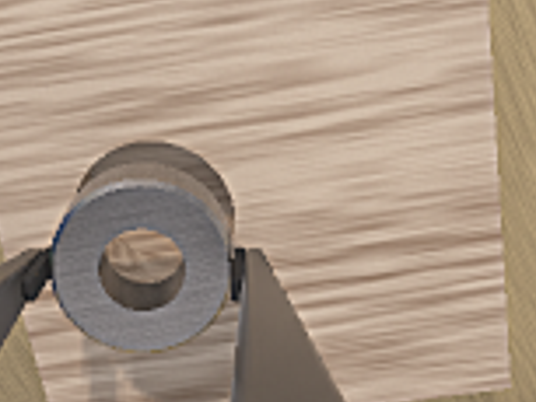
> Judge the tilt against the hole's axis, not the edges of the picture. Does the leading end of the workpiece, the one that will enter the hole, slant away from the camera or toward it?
away
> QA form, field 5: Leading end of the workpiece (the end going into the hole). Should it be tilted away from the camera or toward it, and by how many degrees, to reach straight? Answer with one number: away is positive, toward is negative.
-7°
